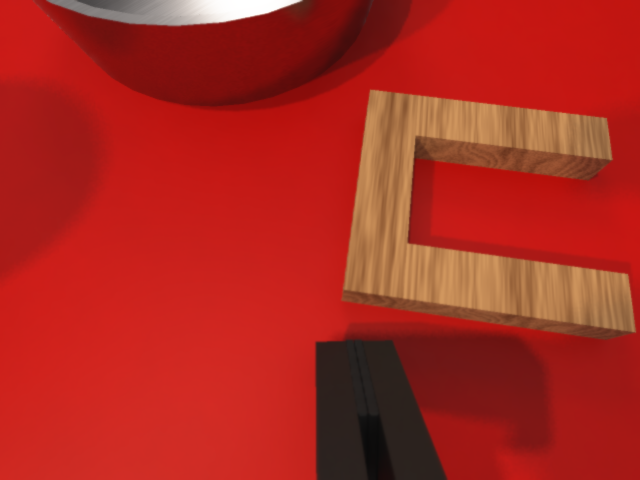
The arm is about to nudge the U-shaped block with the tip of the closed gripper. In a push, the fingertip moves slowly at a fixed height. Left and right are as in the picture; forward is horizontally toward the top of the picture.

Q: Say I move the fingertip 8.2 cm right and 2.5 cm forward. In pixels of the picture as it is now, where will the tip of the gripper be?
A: [620, 281]

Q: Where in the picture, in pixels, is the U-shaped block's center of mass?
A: [460, 203]

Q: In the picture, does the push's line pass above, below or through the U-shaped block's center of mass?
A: Below it

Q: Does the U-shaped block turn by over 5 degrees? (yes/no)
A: yes
